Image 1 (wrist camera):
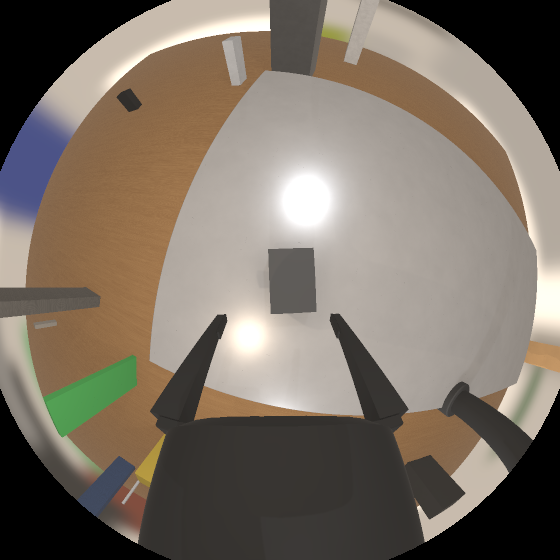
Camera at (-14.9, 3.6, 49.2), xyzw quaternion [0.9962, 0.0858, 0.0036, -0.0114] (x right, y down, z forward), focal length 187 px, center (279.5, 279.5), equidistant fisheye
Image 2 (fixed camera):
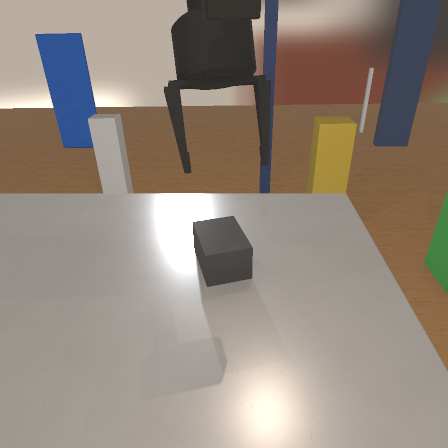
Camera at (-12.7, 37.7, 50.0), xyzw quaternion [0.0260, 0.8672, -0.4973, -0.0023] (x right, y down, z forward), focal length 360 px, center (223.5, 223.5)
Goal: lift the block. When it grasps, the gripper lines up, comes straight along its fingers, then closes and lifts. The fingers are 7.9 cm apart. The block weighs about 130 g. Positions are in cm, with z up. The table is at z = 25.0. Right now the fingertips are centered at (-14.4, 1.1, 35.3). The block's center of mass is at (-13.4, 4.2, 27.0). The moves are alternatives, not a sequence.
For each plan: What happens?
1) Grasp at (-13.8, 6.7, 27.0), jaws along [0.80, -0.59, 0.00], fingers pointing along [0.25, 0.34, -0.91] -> A finger hits the block on the way in.
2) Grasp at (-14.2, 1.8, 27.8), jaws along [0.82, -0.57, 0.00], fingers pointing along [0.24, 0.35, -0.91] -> It slips out as the fingers close.
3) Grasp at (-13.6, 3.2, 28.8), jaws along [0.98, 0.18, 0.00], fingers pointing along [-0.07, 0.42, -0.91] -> It's held firmly, and lifts cleanly.
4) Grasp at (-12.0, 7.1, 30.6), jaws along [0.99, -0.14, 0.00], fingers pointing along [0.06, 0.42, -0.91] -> The fingers miss it, and close on air.
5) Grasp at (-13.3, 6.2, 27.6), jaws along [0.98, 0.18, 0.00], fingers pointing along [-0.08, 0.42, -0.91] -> It's held firmly, and lifts cleanly.
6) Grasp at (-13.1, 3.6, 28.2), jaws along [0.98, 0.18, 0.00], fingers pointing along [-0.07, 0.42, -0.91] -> It's held firmly, and lifts cleanly.
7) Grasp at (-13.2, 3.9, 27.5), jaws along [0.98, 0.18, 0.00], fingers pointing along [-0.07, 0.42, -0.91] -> It's held firmly, and lifts cleanly.
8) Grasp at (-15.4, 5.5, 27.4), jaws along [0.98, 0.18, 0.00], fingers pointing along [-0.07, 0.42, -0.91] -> A finger hits the block on the way in.
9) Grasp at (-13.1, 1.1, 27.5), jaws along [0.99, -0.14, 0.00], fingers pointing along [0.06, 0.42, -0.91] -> It slips out as the fingers close.
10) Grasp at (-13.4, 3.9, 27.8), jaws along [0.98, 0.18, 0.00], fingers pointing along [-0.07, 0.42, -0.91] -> It's held firmly, and lifts cleanly.
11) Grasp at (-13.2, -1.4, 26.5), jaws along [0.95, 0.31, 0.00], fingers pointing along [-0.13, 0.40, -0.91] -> The fingers miss it, and close on air.
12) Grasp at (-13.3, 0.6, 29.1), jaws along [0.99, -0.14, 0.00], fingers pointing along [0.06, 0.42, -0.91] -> It slips out as the fingers close.
